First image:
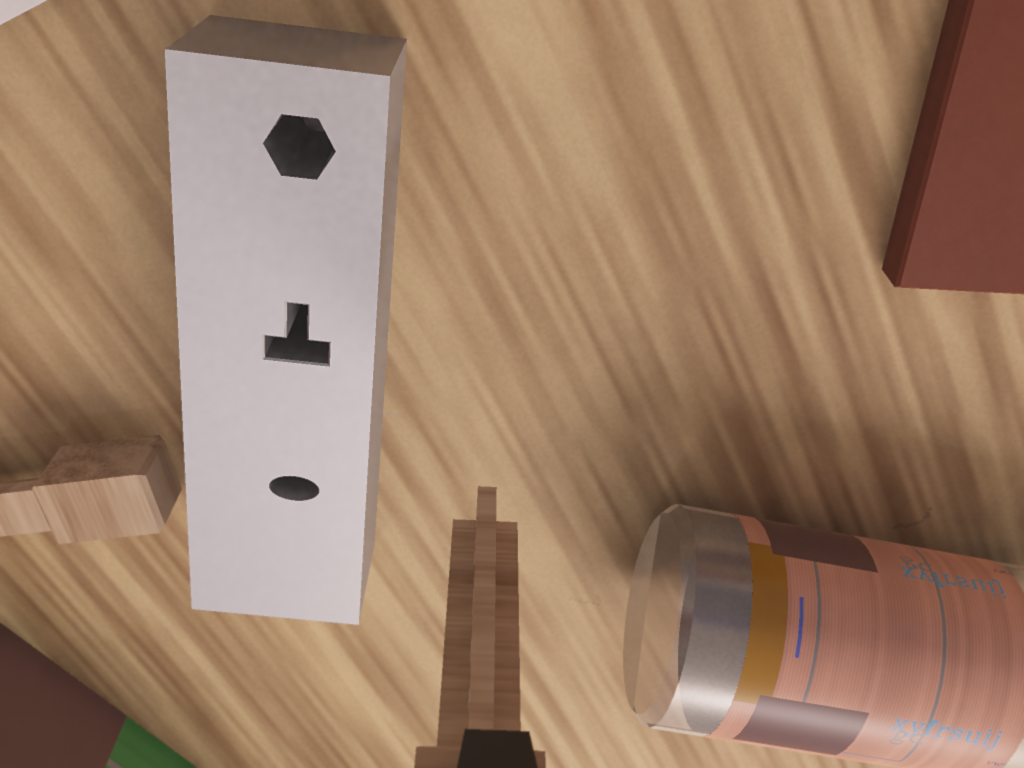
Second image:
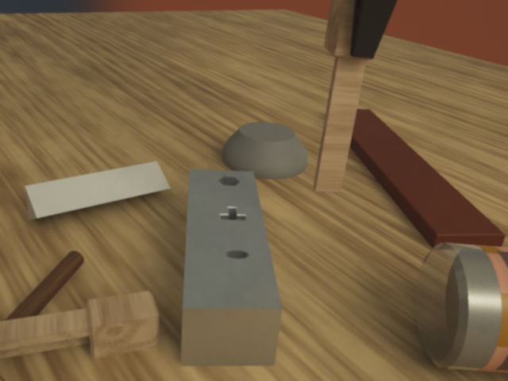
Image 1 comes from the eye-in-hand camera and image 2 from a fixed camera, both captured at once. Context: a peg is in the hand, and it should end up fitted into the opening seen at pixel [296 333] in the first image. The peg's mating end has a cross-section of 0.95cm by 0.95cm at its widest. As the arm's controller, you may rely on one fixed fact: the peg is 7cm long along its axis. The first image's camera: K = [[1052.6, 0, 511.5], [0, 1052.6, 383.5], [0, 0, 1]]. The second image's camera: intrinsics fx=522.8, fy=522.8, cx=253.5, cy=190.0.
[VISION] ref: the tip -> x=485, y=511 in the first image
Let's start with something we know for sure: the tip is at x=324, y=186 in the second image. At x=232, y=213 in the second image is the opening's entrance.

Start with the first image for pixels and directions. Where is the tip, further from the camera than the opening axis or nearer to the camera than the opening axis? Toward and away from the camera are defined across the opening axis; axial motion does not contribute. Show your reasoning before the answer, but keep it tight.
The first image: tip at x=485, y=511, opening at x=296, y=333
The second image: tip at x=324, y=186, opening at x=232, y=213
Let g be the gap along the axis, d the offset away from the first image's camera, and s the offset to the right in the first image
s ≈ 33.2 mm
In the first image it looks 13.8 mm out along the axis: 0.5 g + 0.85 d - 0.17 s = 13.8
In the second image it looks 12.3 mm out along the axis: 0.87 g - 0.49 d - 0.01 s = 12.3
Solving: g = 20.6 mm, d = 10.8 mm
=> Further
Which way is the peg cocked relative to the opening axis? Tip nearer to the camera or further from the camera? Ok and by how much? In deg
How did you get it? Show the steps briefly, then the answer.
If it were straight, the peg would be seen about 37° from end-on
It's seen about 37° from end-on
Its back end leans 37 - 37 = 0°
=> 0°
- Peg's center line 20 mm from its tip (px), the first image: x=483, y=604
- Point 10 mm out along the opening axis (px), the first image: x=283, y=364
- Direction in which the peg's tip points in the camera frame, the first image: [0.00, -0.50, 0.87]
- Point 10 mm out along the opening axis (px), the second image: x=234, y=191
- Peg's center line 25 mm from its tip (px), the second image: x=336, y=122
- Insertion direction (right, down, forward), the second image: [-0.09, 0.89, 0.45]
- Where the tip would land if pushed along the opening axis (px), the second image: x=316, y=234
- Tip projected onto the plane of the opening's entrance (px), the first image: x=490, y=434
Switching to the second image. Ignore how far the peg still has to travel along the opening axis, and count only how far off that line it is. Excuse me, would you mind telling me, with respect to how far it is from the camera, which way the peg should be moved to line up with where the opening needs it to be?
Farther from the camera
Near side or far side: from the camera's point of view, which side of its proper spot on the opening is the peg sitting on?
Near side
